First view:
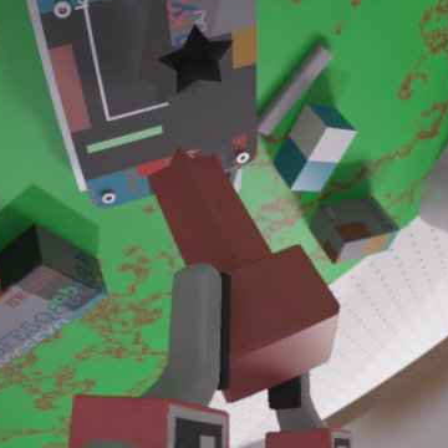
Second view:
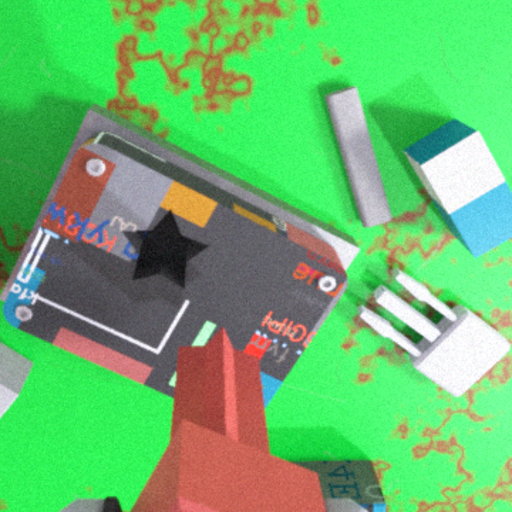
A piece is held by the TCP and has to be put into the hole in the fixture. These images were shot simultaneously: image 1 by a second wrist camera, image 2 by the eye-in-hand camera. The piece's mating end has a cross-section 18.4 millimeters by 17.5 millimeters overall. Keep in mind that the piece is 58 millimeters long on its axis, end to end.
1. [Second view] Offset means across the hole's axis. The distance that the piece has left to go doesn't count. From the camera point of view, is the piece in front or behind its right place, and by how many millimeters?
Behind, 19.2 mm
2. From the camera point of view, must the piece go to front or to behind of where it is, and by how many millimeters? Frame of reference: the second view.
To front, 19.2 mm
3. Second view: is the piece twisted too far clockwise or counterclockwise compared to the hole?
counterclockwise
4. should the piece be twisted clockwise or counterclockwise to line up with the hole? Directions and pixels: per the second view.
clockwise
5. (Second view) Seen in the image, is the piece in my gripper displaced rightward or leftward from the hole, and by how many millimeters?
Rightward, 14.5 mm
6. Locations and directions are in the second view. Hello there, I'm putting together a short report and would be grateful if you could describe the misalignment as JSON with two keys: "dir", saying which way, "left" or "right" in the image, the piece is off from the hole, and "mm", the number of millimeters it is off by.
{"dir": "right", "mm": 14.5}
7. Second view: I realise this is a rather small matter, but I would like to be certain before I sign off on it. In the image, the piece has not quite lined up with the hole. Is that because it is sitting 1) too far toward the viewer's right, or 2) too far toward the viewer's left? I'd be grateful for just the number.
1
